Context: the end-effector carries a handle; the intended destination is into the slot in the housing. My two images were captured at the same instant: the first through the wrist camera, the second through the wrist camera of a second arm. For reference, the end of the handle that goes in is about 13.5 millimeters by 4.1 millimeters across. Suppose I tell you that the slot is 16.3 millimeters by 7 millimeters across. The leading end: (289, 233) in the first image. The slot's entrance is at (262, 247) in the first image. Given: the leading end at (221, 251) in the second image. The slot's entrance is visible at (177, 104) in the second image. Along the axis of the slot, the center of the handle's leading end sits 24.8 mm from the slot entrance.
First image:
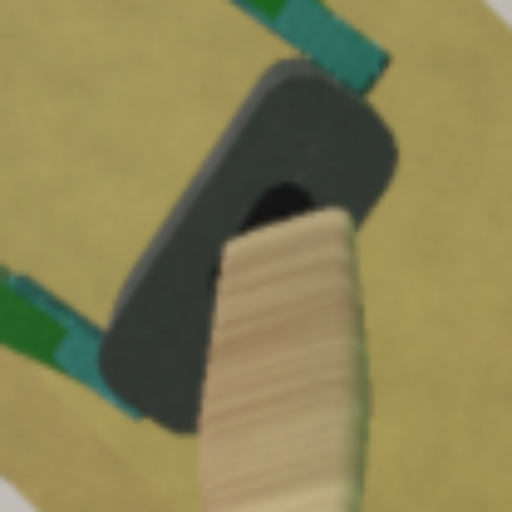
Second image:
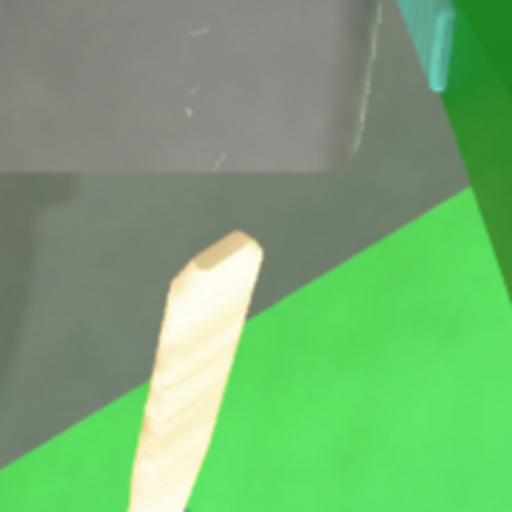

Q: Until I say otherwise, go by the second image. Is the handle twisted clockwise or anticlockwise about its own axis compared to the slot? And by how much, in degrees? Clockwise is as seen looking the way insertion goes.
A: Clockwise, 37.9°
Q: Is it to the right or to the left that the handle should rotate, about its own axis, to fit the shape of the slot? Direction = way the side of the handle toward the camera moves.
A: Left
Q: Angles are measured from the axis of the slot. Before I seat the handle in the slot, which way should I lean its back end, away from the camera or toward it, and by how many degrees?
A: Toward the camera, by 1.9 degrees.
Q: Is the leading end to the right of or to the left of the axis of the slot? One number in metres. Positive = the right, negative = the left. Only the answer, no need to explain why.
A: 0.0057
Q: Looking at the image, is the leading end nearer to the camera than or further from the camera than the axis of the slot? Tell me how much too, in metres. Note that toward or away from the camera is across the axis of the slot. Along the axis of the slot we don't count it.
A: Nearer, 0.0005 m
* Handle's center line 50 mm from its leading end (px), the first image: (285, 398)
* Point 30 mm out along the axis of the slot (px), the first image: (265, 293)
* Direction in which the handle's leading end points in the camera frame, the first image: [0.01, -0.42, 0.91]
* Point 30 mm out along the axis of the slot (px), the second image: (174, 271)
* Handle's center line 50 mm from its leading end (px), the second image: (173, 446)
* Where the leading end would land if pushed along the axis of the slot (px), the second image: (229, 110)
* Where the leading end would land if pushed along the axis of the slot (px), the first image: (284, 201)
